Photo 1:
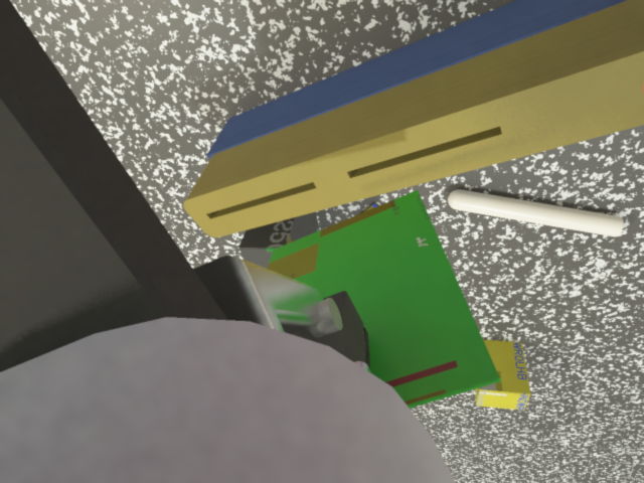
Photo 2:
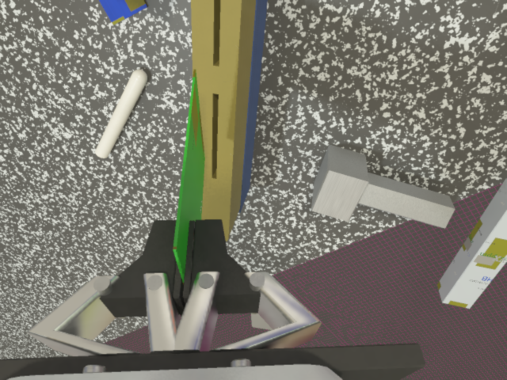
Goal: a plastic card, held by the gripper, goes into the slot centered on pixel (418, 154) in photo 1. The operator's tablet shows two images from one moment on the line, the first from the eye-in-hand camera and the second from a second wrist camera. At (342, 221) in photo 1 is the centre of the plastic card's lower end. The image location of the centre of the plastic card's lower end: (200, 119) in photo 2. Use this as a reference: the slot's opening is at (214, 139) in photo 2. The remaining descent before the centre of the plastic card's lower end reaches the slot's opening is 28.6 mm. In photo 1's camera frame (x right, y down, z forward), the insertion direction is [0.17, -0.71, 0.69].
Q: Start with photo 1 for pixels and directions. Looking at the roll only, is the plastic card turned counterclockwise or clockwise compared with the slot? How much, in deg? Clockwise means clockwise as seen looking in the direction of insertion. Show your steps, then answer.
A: Across its tip, its midline runs from (277, 249) to (413, 192)
Matched to the slot, that would run from (276, 247) to (414, 193)
So it's rolled about 1° counterclockwise
Answer: Counterclockwise, 1°
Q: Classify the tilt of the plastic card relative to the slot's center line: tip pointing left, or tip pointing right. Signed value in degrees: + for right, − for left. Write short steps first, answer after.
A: Tip at (342, 221)
30 mm back along its center line: (341, 264)
If it were straight, that would be at (328, 290)
The difference has a component of 11.2 px right
At about 3.47 px/mm, that's 11.2 / 3.47 = 3.2 mm
Its back end leans asin(3.2 / 30) = 6° that way, so its tip points left
Answer: -6
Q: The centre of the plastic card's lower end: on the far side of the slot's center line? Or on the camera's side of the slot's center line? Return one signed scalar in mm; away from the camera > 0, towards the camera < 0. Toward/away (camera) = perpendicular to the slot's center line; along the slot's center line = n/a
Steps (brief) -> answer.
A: Photo 1: tip at (342, 221), slot at (418, 154)
Photo 2: tip at (200, 119), slot at (214, 139)
Let g be the gap along the axis, d the offset away from photo 1's camera, and s the offset to the right in photo 1
s ≈ -23.5 mm
In photo 1 it looks 22.4 mm out along the axis: 0.56 g + 0.82 d + 0.11 s = 22.4
In photo 2 it looks -11.2 mm across the axis (right is positive): -1.0 d + 0.02 s = -11.2
Solving: g = 28.9 mm, d = 10.7 mm
Answer: +10.7
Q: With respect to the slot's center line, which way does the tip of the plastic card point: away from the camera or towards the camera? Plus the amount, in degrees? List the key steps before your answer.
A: If it were straight, the plastic card would be seen about 44° from end-on
It's seen about 23° from end-on
Its back end leans 44 - 23 = 21° towards the camera, so its tip points away from the camera
Answer: Away, 21°
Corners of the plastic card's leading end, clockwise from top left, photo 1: (276, 248), (413, 191), (414, 193), (277, 250)
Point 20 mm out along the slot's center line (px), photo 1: (417, 188)
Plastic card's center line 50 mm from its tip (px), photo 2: (193, 202)
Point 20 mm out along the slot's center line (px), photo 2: (204, 156)
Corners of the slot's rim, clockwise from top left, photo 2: (212, 93), (218, 94), (216, 178), (211, 178)
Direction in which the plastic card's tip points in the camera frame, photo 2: [-0.05, -0.78, 0.62]
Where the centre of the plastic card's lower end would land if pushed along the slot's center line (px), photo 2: (217, 98)
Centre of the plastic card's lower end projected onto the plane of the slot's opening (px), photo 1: (353, 171)
